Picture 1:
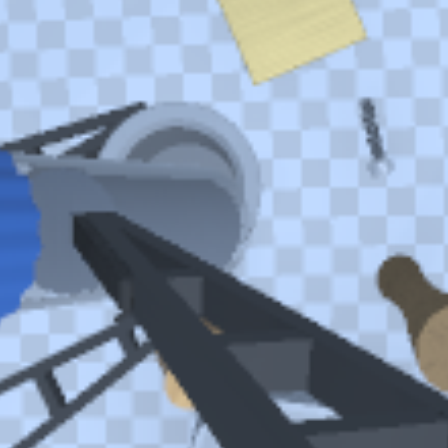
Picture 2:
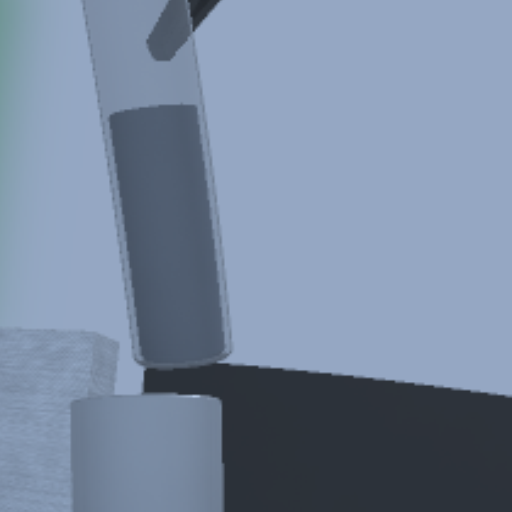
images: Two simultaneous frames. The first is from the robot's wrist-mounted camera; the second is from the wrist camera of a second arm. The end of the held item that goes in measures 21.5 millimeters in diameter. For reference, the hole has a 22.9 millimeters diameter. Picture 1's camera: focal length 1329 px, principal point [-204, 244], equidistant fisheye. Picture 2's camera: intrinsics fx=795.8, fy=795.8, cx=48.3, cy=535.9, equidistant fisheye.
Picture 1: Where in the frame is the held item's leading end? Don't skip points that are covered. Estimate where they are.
[197, 225]

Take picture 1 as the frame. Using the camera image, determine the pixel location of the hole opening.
[177, 186]

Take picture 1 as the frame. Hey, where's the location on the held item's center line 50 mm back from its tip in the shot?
[73, 230]

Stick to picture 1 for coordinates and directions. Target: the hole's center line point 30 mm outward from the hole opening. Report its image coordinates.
[167, 178]

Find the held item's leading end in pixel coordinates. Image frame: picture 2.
[183, 358]

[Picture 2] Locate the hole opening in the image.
[145, 401]

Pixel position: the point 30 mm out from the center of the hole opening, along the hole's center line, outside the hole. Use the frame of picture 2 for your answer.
[141, 264]

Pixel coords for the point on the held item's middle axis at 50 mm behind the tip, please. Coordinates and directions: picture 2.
[154, 126]

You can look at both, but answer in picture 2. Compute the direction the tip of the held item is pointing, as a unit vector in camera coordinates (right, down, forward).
[0.15, 0.91, 0.38]

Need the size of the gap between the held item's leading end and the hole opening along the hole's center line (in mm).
9.1 mm

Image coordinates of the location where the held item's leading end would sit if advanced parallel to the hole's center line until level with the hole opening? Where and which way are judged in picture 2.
[184, 401]

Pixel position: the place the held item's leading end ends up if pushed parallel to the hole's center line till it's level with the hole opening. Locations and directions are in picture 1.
[199, 226]

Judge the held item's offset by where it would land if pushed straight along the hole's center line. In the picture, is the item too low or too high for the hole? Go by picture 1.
It's too low in the picture.

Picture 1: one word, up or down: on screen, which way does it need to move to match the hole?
up

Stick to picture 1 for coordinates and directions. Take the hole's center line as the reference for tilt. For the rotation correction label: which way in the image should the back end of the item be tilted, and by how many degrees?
Right, 19°

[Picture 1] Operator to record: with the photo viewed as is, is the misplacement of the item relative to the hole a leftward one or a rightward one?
Rightward

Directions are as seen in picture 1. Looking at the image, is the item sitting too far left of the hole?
No

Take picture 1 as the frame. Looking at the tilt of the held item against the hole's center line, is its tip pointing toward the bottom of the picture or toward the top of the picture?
up

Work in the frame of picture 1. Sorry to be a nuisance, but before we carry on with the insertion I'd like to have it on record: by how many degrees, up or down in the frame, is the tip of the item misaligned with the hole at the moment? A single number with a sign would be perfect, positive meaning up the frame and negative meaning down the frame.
+2°
